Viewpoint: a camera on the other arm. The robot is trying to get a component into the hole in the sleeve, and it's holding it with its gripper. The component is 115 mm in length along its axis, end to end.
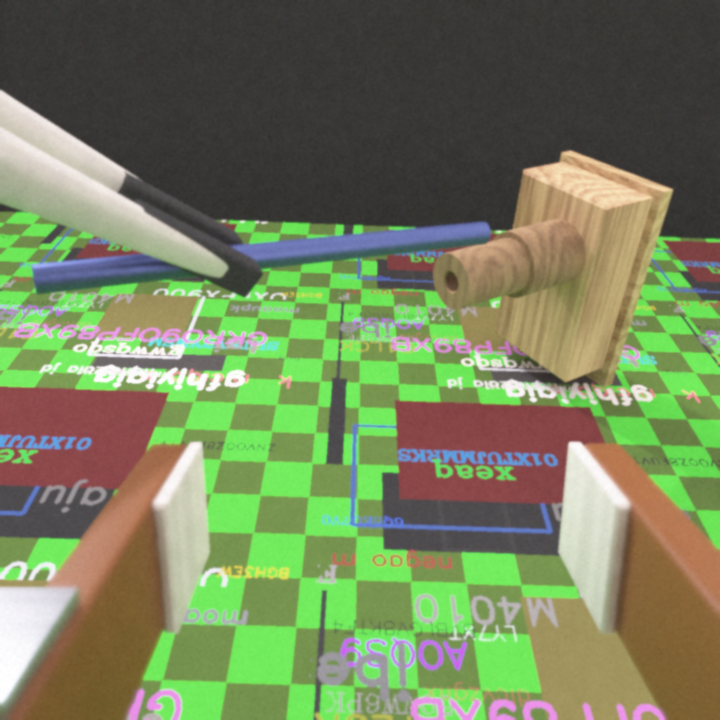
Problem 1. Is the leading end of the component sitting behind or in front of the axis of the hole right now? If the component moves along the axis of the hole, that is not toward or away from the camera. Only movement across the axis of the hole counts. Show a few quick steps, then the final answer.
Tip at (483, 233), hole at (450, 281)
Gap along the axis ≈ 2.4 mm
Pushed straight in, it lands at (490, 231)
Its miss has a component of 49.9 px toward the viewer
Scale that way ≈ 2.12 px/mm
Offset = 49.9 / 2.12 = 23.5 mm
Final answer: in front
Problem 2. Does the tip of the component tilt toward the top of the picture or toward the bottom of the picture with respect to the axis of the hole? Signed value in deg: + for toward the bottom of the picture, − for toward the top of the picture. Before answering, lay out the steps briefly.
Tip at (483, 233)
50 mm back along its center line: (320, 249)
If it were straight, that would be at (327, 271)
The difference has a component of 22.8 px toward the top of the picture
At about 4.11 px/mm, that's 22.8 / 4.11 = 5.5 mm
Its rear end leans asin(5.5 / 50) = 6° that way, so its tip points toward the bottom of the picture
Final answer: 6
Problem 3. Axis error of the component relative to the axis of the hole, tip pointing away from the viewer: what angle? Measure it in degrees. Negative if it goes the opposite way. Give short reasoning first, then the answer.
Tip at (483, 233)
50 mm back along its center line: (320, 249)
If it were straight, that would be at (327, 271)
The difference has a component of 2.5 px away from the viewer
At about 1.81 px/mm, that's 2.5 / 1.81 = 1.4 mm
Its rear end leans asin(1.4 / 50) = 2° that way, so its tip points toward the viewer
Final answer: -2
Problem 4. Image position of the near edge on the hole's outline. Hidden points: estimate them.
(456, 280)
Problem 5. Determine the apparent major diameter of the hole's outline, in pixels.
21 px
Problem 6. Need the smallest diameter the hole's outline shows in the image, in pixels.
12 px
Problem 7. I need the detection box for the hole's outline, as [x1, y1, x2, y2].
[444, 271, 457, 292]
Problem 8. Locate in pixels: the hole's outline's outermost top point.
(448, 271)
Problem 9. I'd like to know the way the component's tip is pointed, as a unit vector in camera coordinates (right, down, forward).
[0.89, -0.17, 0.43]
